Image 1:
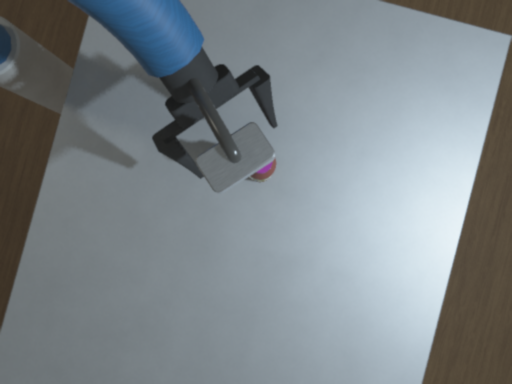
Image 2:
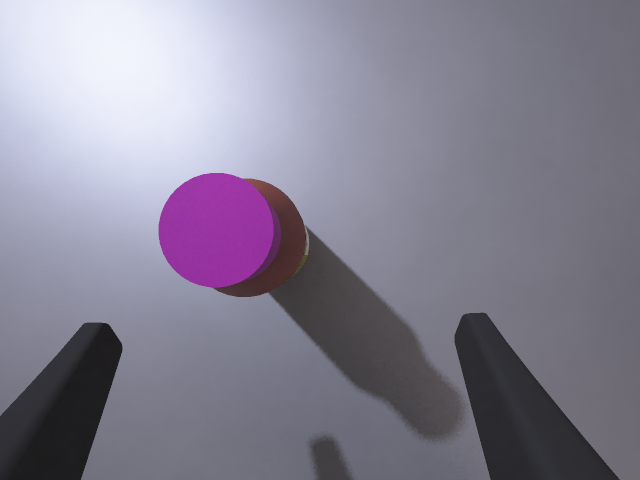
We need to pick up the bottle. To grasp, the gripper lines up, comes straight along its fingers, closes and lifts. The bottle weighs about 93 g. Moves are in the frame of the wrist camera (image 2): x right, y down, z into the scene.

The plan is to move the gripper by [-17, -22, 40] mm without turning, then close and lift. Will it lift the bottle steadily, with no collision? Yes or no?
Yes
